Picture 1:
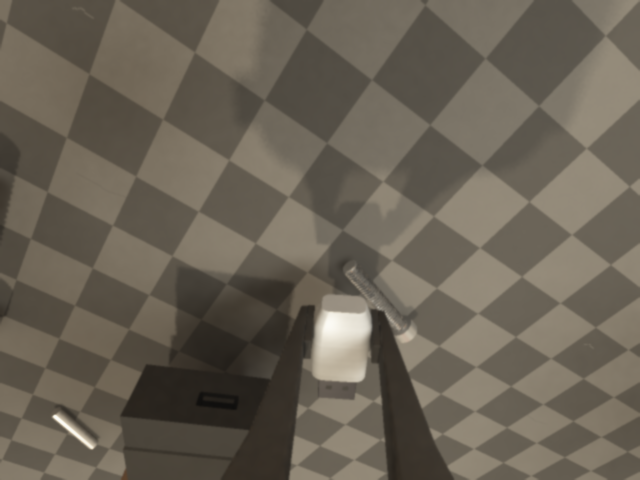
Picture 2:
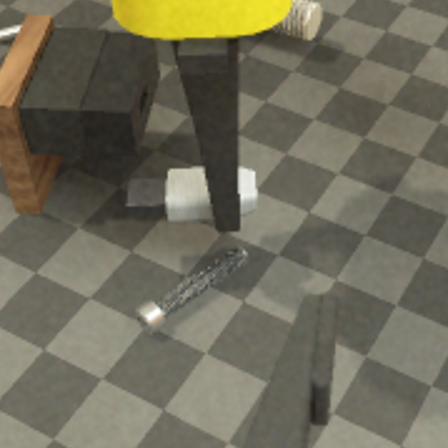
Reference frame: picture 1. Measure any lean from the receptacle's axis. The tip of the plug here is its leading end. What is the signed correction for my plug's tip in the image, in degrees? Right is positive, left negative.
-7°

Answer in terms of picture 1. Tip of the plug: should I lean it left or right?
Left.

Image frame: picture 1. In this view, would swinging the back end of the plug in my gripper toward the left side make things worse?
Yes

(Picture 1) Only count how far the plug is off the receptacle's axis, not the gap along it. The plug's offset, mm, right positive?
37.0 mm

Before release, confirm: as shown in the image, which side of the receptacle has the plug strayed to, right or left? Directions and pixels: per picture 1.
Right

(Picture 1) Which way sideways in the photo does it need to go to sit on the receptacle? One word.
left

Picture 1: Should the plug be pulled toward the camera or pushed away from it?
pulled

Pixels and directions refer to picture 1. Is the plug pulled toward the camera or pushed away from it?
pushed
